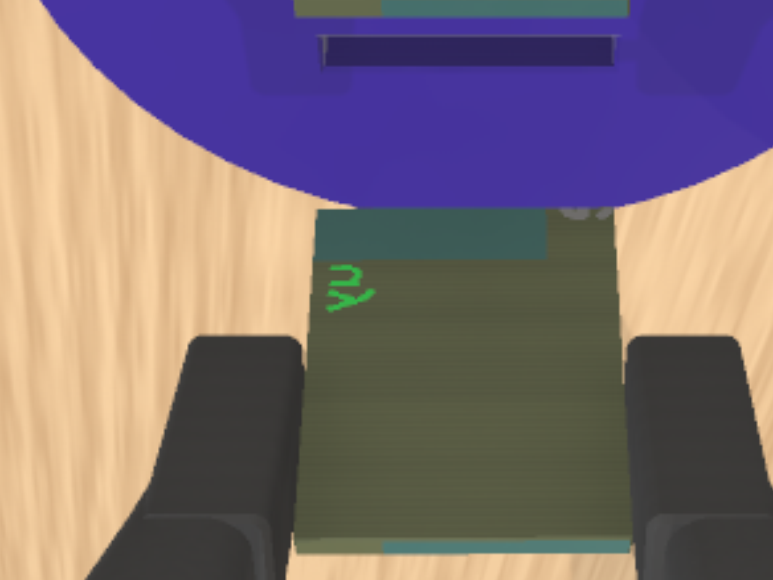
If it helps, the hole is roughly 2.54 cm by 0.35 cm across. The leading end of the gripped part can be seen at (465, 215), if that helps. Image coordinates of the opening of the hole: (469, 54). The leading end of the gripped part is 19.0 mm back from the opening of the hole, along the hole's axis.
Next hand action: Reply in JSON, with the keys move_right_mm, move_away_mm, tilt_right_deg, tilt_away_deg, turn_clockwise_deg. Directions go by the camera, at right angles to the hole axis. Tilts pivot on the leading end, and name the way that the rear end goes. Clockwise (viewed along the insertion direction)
{"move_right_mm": 0.1, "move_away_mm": 0.0, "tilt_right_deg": 0, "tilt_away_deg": 0, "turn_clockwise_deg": 0}
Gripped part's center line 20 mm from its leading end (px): (464, 412)
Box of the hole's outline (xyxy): [321, 38, 615, 69]
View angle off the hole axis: 42°
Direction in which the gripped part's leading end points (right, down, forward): [-0.01, -0.82, 0.58]
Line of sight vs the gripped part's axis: 47°
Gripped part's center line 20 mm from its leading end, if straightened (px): (462, 412)
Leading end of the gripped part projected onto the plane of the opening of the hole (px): (467, 54)
